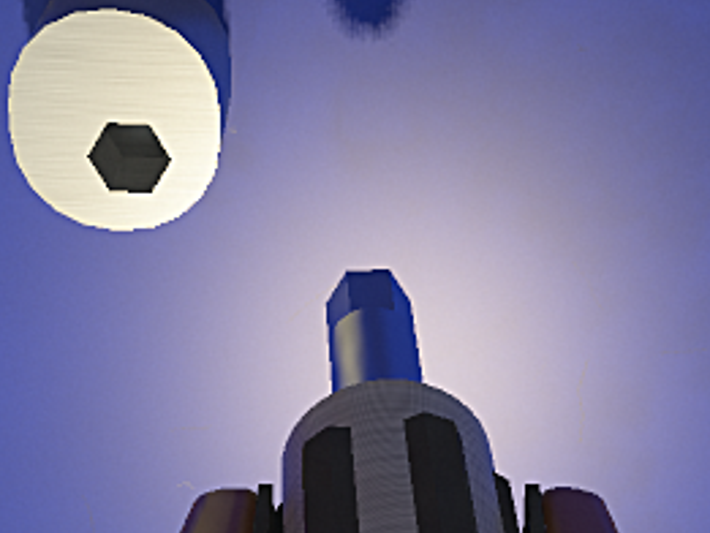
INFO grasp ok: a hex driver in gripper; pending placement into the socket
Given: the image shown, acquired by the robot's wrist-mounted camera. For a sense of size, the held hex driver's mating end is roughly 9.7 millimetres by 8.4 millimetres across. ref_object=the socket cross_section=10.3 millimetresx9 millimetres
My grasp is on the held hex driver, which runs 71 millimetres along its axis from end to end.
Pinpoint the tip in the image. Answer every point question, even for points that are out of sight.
(367, 299)
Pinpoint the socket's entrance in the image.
(129, 158)
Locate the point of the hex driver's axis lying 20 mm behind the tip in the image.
(378, 394)
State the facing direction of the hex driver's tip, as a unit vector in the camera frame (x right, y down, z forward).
[-0.06, -0.57, 0.82]
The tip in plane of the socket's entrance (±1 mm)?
No
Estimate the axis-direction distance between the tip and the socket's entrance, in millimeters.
21.0
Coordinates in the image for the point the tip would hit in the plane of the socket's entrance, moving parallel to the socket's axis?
(370, 224)
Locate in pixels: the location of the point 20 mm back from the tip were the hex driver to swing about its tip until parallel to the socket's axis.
(365, 384)
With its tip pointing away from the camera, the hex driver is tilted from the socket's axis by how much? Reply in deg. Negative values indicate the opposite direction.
-2.8
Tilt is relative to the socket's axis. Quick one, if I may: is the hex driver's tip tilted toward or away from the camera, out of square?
Toward
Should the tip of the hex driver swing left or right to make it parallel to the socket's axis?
Right
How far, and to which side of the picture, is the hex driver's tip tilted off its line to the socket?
4.6° to the left
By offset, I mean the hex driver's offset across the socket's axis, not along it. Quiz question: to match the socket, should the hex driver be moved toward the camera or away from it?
Toward it
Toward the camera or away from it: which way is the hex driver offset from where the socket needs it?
Away
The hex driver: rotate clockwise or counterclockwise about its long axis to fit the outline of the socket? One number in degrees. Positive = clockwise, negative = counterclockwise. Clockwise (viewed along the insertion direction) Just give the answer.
2.9
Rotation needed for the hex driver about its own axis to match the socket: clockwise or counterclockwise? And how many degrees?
2.9° clockwise
